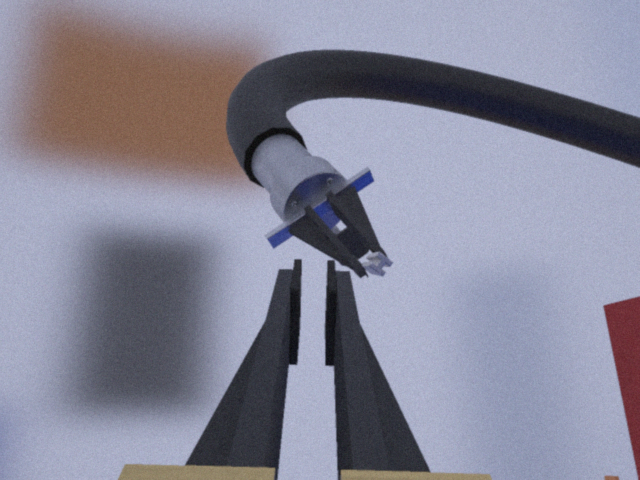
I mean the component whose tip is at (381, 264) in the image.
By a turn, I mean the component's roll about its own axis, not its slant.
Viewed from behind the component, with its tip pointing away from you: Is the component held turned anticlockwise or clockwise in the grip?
clockwise
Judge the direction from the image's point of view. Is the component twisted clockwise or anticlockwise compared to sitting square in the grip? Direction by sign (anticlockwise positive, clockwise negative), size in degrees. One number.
+19
